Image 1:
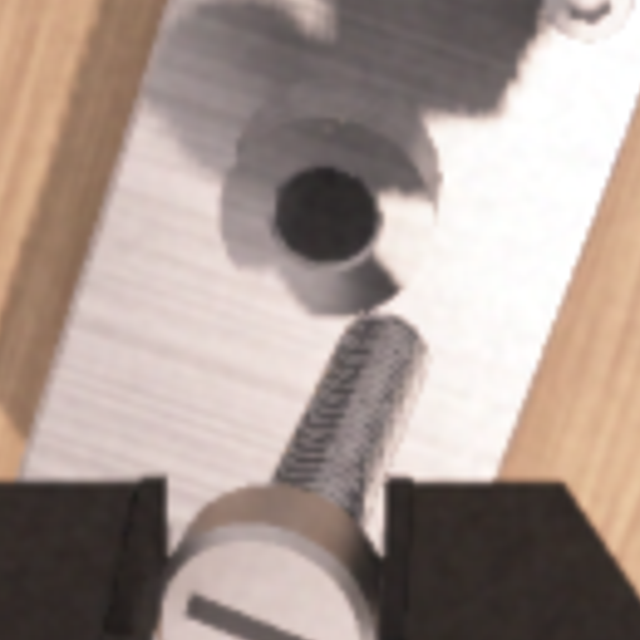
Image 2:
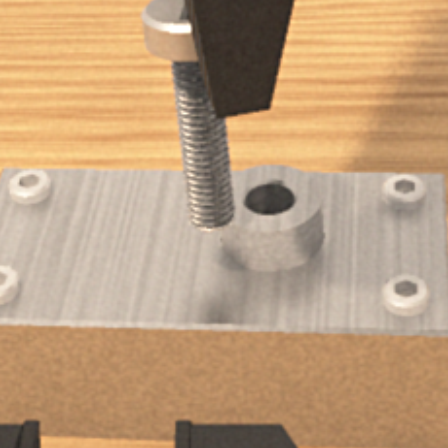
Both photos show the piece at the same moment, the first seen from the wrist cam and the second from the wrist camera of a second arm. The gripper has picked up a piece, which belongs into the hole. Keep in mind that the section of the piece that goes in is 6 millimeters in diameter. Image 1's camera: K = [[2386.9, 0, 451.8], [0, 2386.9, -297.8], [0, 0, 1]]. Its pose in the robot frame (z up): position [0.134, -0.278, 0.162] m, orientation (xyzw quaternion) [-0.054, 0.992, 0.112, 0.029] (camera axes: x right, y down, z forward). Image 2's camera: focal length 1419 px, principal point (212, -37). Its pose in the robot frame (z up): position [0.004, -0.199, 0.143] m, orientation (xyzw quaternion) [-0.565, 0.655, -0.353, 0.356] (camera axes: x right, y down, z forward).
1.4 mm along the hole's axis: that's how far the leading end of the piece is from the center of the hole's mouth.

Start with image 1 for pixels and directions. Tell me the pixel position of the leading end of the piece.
(384, 353)
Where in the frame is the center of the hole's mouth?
(325, 218)
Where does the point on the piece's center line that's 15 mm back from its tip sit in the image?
(327, 481)
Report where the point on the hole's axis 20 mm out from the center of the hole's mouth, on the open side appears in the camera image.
(280, 379)
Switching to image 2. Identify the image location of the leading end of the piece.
(212, 219)
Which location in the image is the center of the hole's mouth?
(269, 197)
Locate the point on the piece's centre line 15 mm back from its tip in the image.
(201, 114)
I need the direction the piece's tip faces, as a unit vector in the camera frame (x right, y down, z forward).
[0.09, 0.91, 0.39]
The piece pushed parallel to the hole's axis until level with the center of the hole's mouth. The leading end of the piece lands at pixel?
(213, 227)
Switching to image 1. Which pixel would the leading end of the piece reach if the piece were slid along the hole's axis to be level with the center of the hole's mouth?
(386, 342)
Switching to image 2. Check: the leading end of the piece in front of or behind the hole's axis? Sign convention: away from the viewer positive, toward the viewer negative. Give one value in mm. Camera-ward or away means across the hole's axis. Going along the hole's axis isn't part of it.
-5.1
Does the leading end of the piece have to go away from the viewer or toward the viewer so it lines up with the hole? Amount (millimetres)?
5.1 mm away
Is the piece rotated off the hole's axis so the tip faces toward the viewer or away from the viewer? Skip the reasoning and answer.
toward
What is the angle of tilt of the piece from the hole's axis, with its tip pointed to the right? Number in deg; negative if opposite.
1
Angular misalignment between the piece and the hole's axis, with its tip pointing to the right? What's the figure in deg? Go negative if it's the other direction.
1
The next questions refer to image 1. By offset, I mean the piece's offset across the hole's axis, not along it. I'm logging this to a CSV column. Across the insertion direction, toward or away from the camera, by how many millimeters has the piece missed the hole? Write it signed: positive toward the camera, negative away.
-7.2
